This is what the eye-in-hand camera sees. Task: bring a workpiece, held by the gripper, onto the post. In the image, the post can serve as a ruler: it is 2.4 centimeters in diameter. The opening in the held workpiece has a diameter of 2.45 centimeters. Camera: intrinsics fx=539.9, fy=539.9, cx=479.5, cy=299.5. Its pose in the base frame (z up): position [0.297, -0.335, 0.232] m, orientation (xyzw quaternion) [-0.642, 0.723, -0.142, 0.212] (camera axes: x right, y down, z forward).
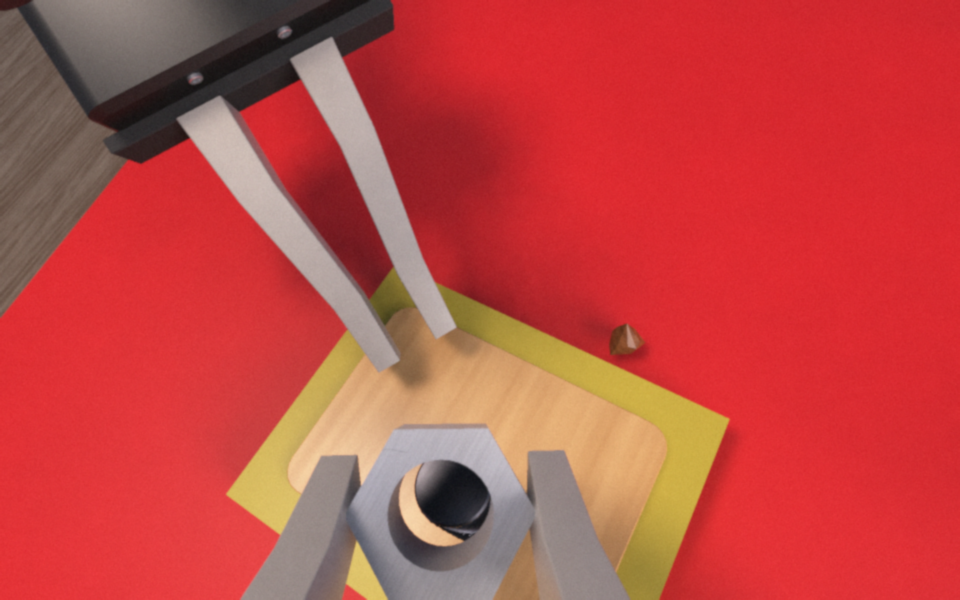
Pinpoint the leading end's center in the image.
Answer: (445, 497)
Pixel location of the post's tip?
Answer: (452, 485)
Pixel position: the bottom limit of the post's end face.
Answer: (451, 524)
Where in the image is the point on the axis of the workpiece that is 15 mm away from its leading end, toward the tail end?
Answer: (442, 509)
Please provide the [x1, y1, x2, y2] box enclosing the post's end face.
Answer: [416, 448, 488, 524]
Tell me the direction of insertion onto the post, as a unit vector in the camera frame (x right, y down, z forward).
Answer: [0.12, 0.48, 0.87]
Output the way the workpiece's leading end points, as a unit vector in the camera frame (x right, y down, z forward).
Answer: [-0.01, 0.16, 0.99]
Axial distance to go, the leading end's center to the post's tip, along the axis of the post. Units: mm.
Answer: Hard to tell when looking along the axis: about 10 to 28 mm. A side view would settle it.
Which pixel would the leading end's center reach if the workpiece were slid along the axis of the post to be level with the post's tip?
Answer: (453, 504)
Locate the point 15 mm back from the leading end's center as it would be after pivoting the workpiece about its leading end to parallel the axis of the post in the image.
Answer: (434, 487)
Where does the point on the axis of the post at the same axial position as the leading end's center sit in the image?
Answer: (444, 476)
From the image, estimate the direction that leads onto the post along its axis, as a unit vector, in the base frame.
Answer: [0.00, 0.00, -1.00]
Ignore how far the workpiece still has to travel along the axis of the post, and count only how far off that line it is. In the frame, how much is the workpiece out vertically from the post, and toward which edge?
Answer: 5.4 mm, toward the bottom edge
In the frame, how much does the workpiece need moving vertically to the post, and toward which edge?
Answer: 5.4 mm, toward the top edge
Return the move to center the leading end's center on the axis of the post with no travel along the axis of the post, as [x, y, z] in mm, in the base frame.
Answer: [5.5, 0.0, 0.0]
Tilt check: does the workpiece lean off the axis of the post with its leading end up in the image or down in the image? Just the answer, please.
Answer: up
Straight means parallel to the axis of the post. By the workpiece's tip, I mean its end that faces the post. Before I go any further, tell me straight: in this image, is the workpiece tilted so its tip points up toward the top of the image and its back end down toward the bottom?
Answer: Yes
